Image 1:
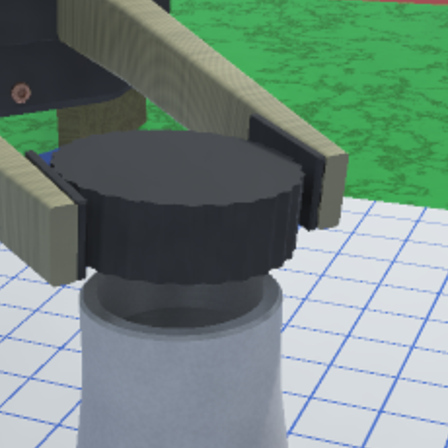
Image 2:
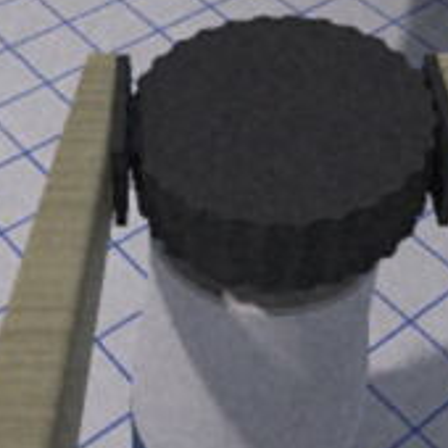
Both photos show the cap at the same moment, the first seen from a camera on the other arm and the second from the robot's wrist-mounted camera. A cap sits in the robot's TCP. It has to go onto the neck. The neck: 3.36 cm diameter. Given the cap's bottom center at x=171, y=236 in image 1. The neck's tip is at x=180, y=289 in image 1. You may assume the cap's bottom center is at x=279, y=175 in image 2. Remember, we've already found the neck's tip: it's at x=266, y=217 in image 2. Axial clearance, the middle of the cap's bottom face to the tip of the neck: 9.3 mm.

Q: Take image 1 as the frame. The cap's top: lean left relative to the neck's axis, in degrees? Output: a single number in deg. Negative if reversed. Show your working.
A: Bottom at x=171, y=236
10 mm back along its center line: x=175, y=177
If it were straight, that would be at x=171, y=177
The difference has a component of 4.7 px right
At about 6.39 px/mm, that's 4.7 / 6.39 = 0.7 mm
Its top leans asin(0.7 / 10) = 4° that way, so its bottom points left
Answer: -4
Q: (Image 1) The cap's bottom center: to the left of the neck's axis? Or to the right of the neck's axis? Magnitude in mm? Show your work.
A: Bottom at x=171, y=236, neck at x=180, y=289
Gap along the axis ≈ 9.3 mm
Pushed straight on, it lands at x=172, y=289
Its miss has a component of 7.4 px left
Scale that way ≈ 6.09 px/mm
Offset = 7.4 / 6.09 = 1.2 mm
Answer: left, 1.2 mm
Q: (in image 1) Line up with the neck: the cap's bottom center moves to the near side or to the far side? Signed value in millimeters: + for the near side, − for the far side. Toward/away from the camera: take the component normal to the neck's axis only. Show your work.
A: Image 1: bottom at x=171, y=236, neck at x=180, y=289
Image 2: bottom at x=279, y=175, neck at x=266, y=217
Let g be the gap along the axis, d the offset away from image 1's camera, and s the offset to the right in image 1
s ≈ -1.2 mm
In image 1 it looks 8.5 mm out along the axis: 0.9 g + 0.43 d = 8.5
In image 2 it looks 5.8 mm out along the axis: 0.67 g - 0.69 d + 0.26 s = 5.8
Solving: g = 9.3 mm, d = 0.2 mm
Answer: 0.2
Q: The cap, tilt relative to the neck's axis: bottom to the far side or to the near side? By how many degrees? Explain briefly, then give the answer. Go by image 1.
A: If it were straight, the cap would be seen about 67° from end-on
It's seen about 69° from end-on
Its top leans 69 - 67 = 2° to the far side, so its bottom points to the near side
Answer: near side, 2°
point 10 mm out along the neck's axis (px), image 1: x=179, y=233
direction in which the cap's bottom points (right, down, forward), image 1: [-0.04, 0.89, 0.45]
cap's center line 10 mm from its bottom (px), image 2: x=279, y=121
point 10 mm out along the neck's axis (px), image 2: x=272, y=167
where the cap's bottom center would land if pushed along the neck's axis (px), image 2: x=273, y=221
